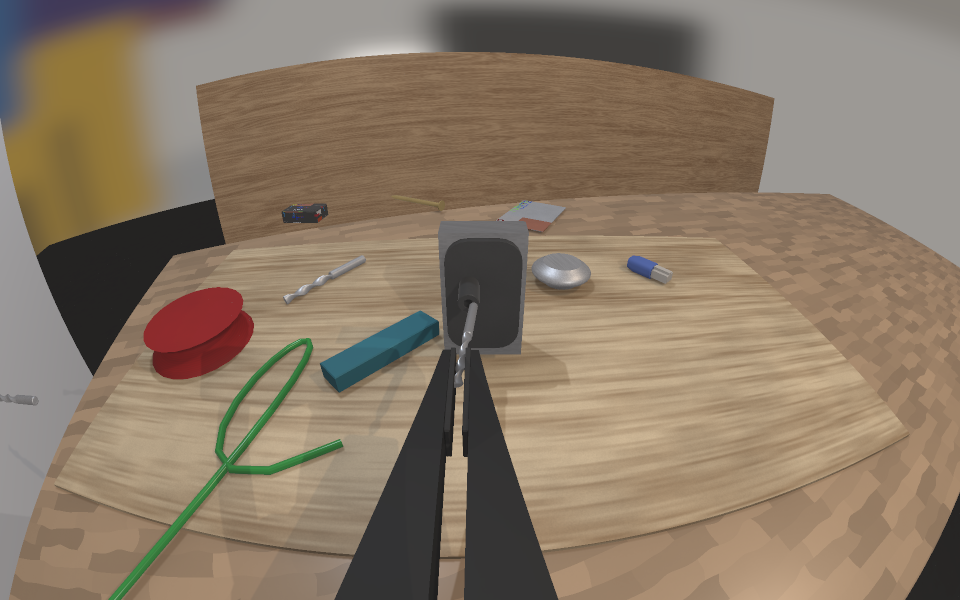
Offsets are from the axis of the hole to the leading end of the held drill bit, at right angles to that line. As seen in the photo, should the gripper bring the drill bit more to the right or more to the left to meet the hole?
It should bring it more to the left.

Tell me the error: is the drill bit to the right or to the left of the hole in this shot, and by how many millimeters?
To the right, 3 millimeters

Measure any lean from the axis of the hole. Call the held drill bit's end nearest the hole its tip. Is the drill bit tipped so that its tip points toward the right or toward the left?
Its tip points toward the right.

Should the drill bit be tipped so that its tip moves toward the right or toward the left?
Its tip should move toward the left.

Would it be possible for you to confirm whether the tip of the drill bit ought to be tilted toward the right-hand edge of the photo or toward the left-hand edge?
It ought to be tilted toward the left-hand edge.

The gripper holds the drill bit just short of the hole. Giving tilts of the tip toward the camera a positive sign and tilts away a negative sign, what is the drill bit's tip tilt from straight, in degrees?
-5°
